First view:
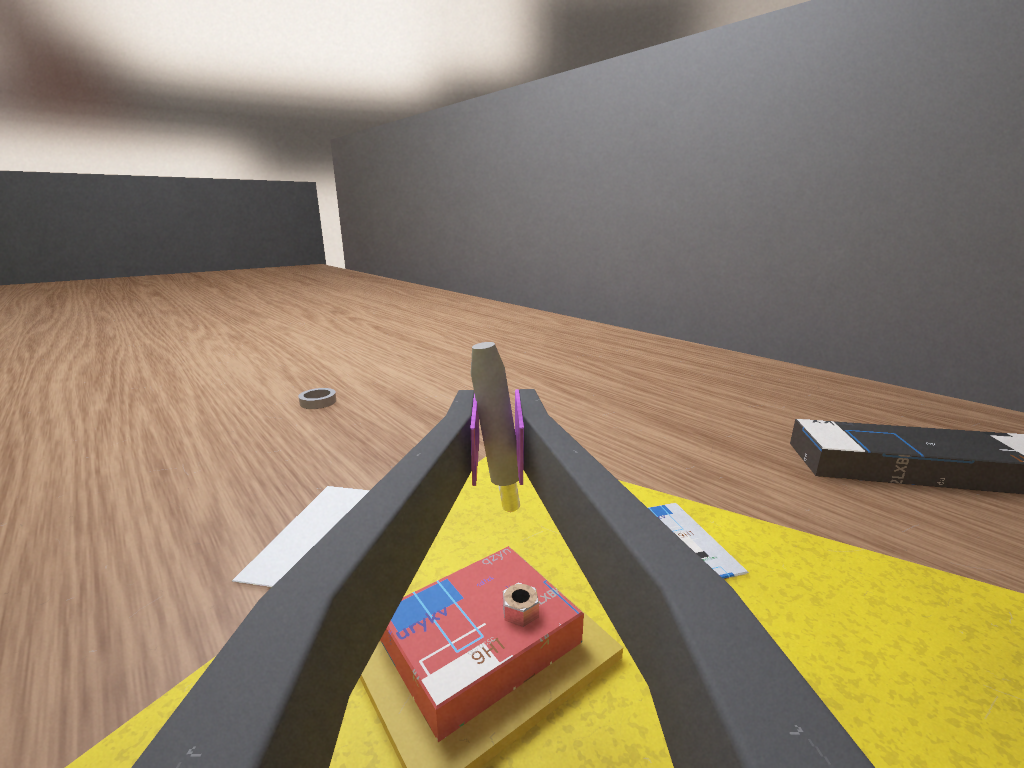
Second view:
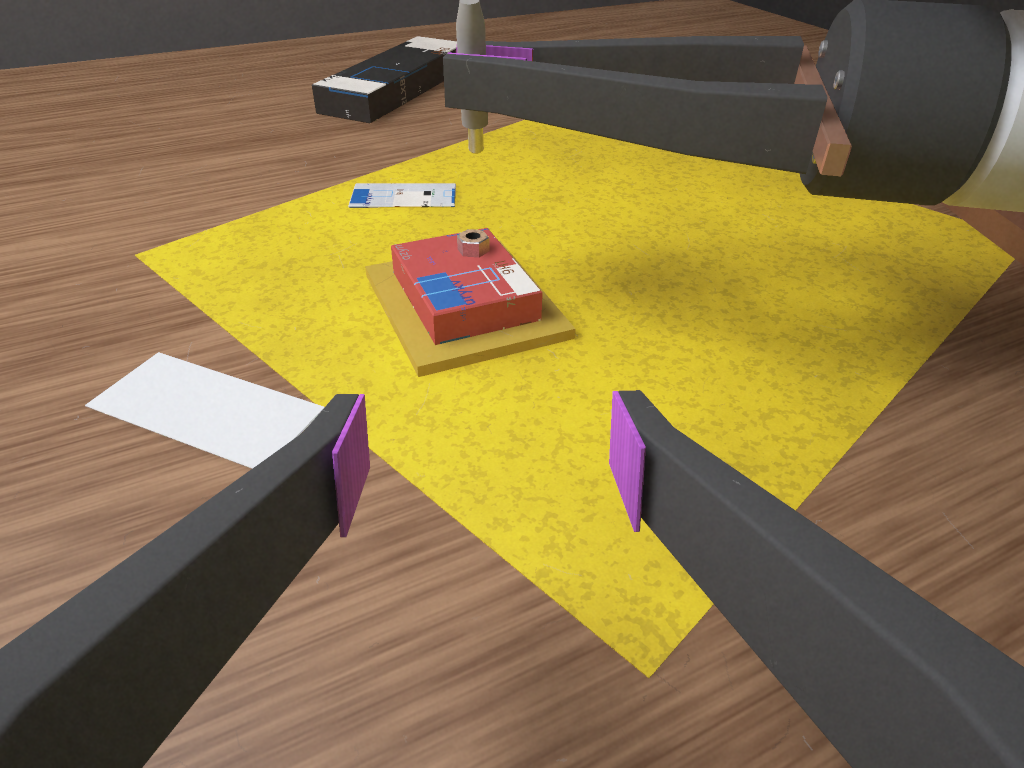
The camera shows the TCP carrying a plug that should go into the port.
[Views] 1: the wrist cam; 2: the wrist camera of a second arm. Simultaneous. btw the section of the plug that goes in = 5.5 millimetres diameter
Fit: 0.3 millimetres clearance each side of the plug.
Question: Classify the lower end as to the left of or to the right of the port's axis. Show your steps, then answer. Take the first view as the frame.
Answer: Lower end at (511,508), port at (520,596)
Gap along the axis ≈ 36.1 mm
Pushed straight in, it lands at (511,602)
Its miss has a component of 8.8 px to the left
Scale that way ≈ 3.04 px/mm
Offset = 8.8 / 3.04 = 2.9 mm
So: Left
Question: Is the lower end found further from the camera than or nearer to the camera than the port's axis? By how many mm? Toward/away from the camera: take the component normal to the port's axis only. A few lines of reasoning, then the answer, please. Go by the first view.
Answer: The first view: lower end at (511,508), port at (520,596)
The second view: lower end at (476,151), port at (473,235)
Let g be the gap along the axis, d the offset away from the first view's camera, and s the offset to the right in the first view
s ≈ -2.9 mm
In the first view it looks 24.1 mm out along the axis: 0.72 g + 0.69 d + 0.01 s = 24.1
In the second view it looks 2.0 mm across the axis (right is positive): -0.96 d + 0.29 s = 2.0
Solving: g = 36.3 mm, d = -3.0 mm
So: Nearer, 3.0 mm
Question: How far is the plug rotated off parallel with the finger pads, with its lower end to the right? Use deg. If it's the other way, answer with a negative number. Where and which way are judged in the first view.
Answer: 8
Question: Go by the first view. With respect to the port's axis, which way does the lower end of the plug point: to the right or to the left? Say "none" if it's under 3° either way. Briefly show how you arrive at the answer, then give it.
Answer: Lower end at (511,508)
50 mm back along its center line: (484,350)
If it were straight, that would be at (511,347)
The difference has a component of 27.1 px to the left
At about 3.77 px/mm, that's 27.1 / 3.77 = 7.2 mm
Its top leans asin(7.2 / 50) = 8° that way, so its lower end points to the right
So: Right
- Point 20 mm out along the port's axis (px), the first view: (521,546)
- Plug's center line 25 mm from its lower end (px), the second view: (473,83)
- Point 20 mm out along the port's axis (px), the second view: (471,188)
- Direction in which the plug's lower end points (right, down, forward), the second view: [0.01, 0.67, 0.74]
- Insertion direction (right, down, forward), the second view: [-0.01, 0.77, 0.63]
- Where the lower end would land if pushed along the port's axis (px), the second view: (478,240)
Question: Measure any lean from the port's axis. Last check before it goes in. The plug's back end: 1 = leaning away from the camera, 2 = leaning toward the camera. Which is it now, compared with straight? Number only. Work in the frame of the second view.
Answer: 2
